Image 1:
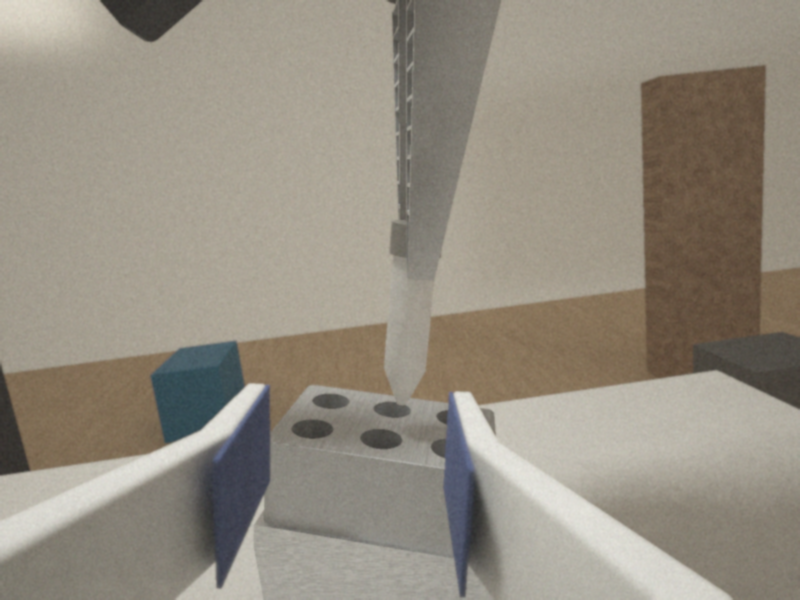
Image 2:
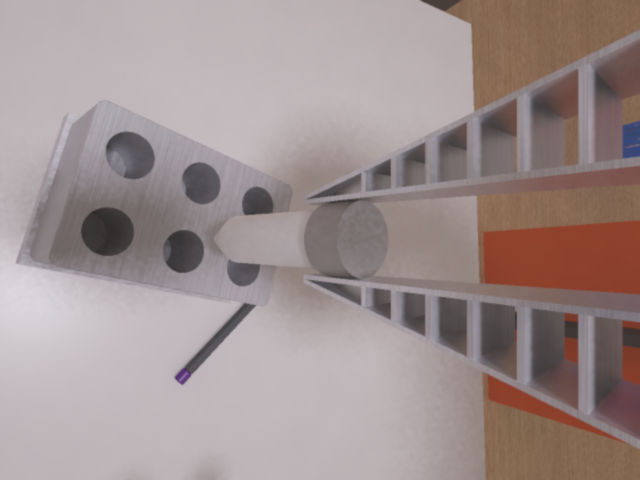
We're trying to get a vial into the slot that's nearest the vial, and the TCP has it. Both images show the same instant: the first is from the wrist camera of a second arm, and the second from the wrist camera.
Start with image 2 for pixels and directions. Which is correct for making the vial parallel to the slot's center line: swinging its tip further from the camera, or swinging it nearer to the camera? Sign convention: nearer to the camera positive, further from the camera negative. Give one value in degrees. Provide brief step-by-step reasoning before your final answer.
Tip at [219, 239]
50 mm back along its center line: [283, 239]
If it were straight, that would be at [283, 239]
The difference has a component of 0.0 px further from the camera
At about 2.01 px/mm, that's 0.0 / 2.01 = 0.0 mm
Its rear end leans asin(0.0 / 50) = 0° that way
Final answer: 0
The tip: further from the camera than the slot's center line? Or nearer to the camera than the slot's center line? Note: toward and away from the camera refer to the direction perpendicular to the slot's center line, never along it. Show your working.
Image 2: tip at [219, 239], slot at [184, 251]
Image 1: tip at [401, 403], slot at [381, 438]
Let g be the gap along the axis, d the offset away from image 2's camera, and s the offset downward in image 2
s ≈ -6.4 mm
In image 2 it looks 15.5 mm out along the axis: 0.42 g + 0.91 d + 0.03 s = 15.5
In image 1 it looks 18.3 mm out along the axis: 0.88 g + 0.04 d - 0.46 s = 18.3
Solving: g = 17.0 mm, d = 9.4 mm
Final answer: further
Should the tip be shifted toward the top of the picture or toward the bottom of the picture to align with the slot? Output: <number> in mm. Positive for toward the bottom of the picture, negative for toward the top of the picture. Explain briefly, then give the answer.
Tip at [219, 239], slot at [184, 251]
Gap along the axis ≈ 16.9 mm
Pushed straight in, it lands at [202, 239]
Its miss has a component of 12.8 px toward the top of the picture
Scale that way ≈ 1.99 px/mm
Offset = 12.8 / 1.99 = 6.4 mm
Final answer: +6.4
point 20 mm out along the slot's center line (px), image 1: [384, 401]
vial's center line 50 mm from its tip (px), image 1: [410, 308]
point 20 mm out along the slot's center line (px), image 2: [203, 252]
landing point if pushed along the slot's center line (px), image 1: [398, 433]
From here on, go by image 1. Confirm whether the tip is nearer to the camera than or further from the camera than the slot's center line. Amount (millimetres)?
further, 7.4 mm
